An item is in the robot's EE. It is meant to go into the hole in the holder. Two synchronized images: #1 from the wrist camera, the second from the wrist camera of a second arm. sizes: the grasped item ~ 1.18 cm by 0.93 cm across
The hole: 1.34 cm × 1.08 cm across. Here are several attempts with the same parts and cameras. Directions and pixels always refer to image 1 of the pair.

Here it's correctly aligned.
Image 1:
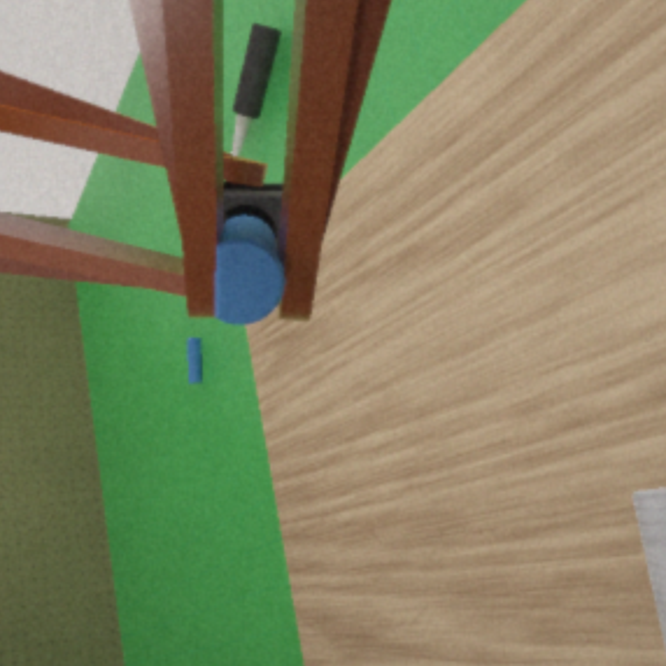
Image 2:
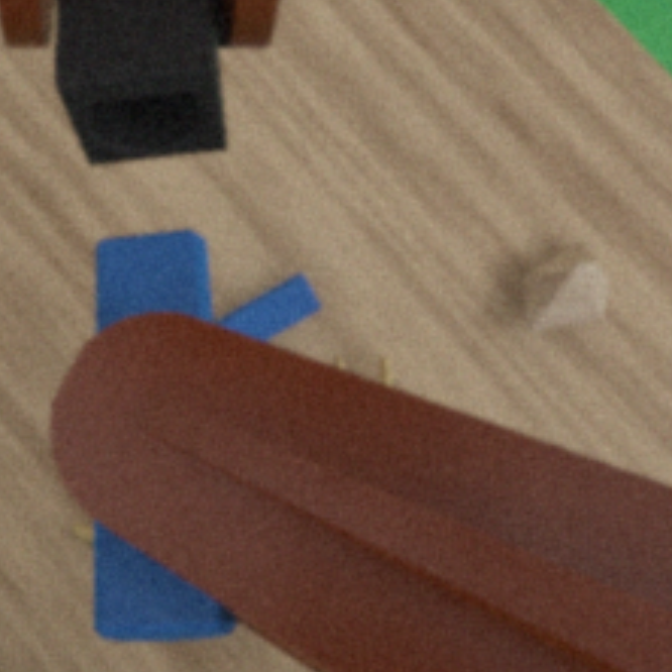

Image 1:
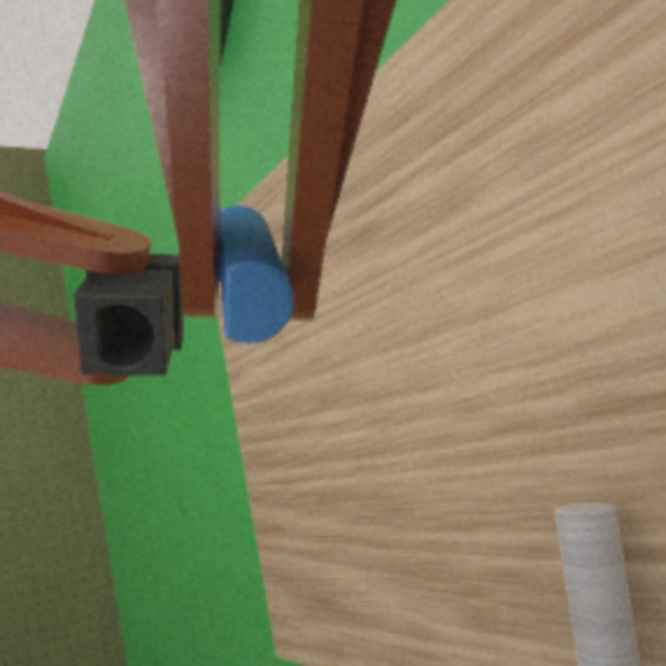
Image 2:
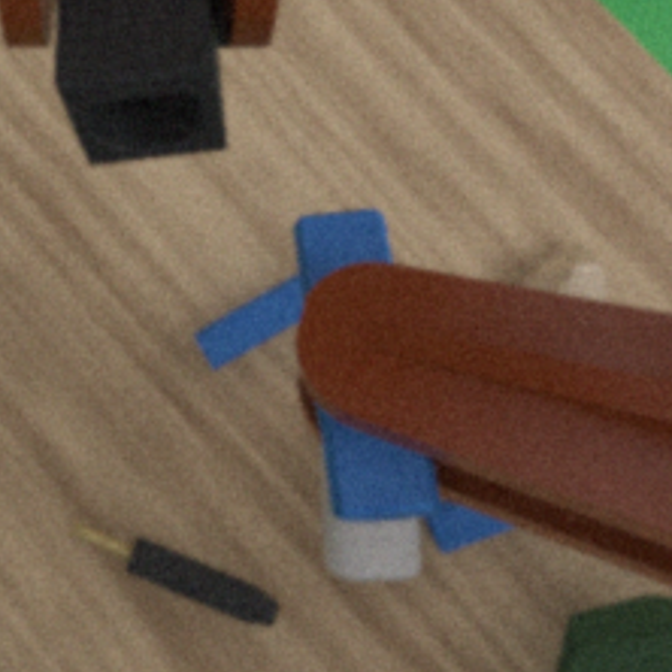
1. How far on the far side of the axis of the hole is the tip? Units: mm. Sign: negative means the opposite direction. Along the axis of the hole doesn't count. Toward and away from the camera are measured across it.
-27.5
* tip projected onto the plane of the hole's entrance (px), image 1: x=238, y=232

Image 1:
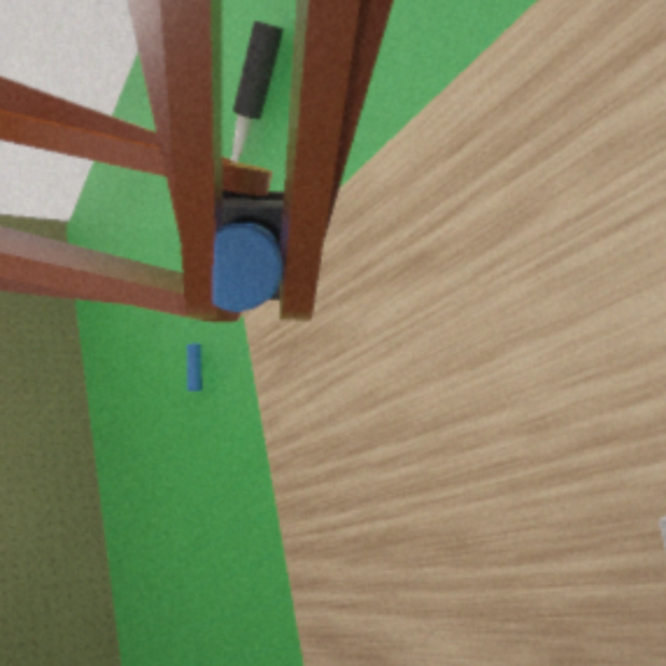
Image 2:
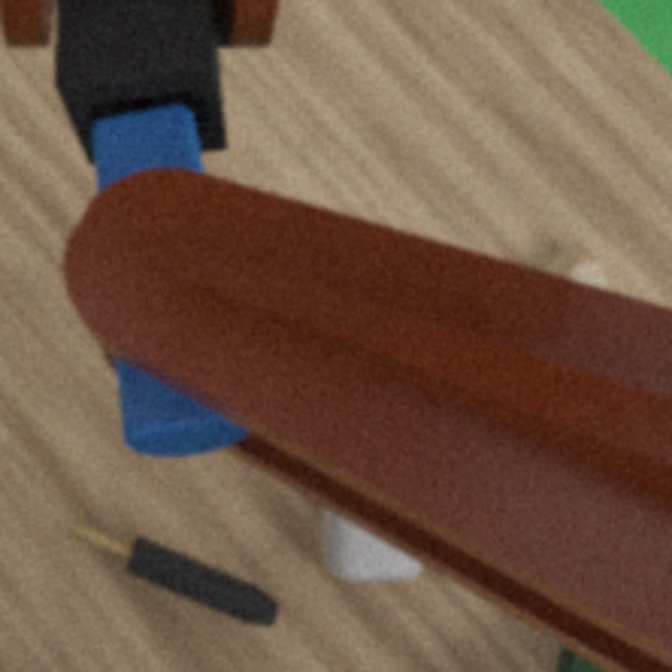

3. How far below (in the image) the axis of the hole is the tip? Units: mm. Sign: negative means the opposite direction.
0.4
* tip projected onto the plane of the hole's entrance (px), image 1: x=248, y=256

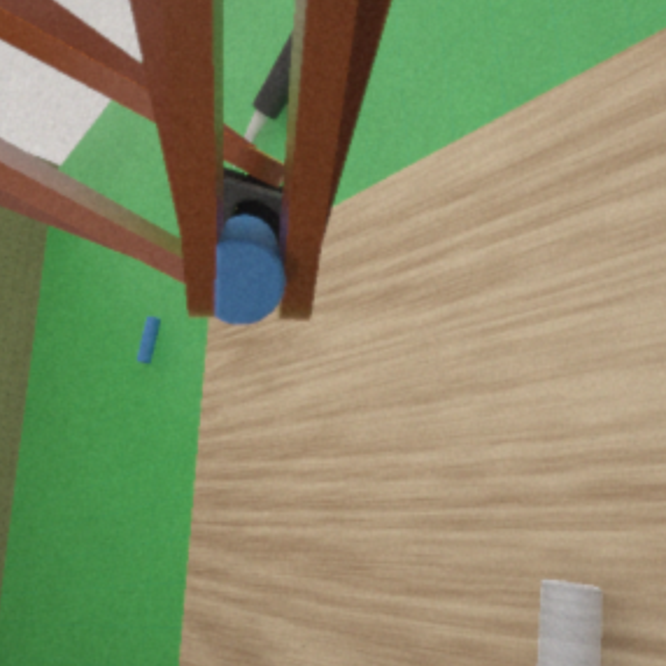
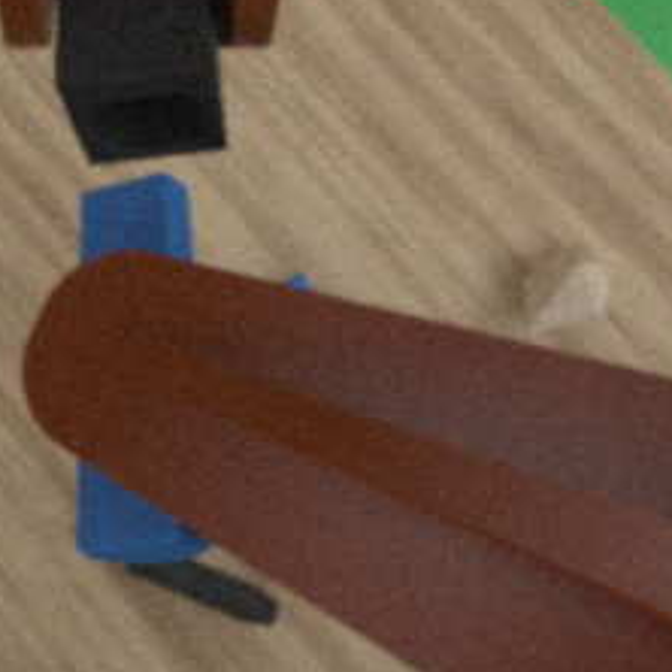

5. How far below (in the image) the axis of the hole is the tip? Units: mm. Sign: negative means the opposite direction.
1.3
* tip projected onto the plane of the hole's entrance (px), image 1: x=245, y=242
